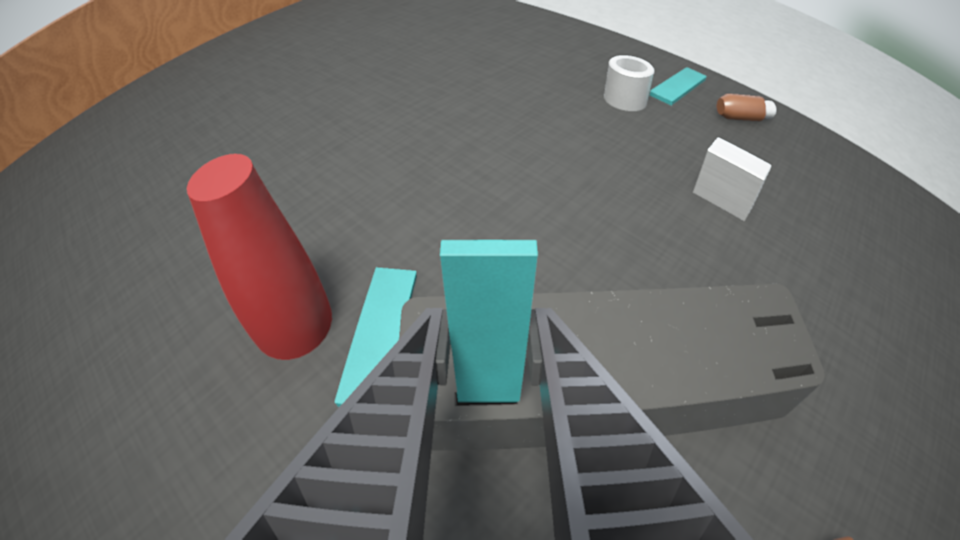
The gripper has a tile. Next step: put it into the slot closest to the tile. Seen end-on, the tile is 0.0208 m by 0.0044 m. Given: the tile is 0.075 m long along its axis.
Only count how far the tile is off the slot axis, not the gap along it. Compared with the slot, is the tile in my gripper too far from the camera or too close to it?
It's too close to the camera.
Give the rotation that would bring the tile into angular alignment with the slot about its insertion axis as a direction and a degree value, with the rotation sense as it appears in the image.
anticlockwise 2 deg
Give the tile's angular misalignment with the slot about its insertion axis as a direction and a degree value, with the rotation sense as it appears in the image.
clockwise 2 deg
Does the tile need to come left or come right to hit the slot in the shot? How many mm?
Left, 1.0 mm
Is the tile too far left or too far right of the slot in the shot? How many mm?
Right, 1.0 mm
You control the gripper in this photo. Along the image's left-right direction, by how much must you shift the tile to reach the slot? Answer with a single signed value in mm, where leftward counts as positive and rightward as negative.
+1.0 mm
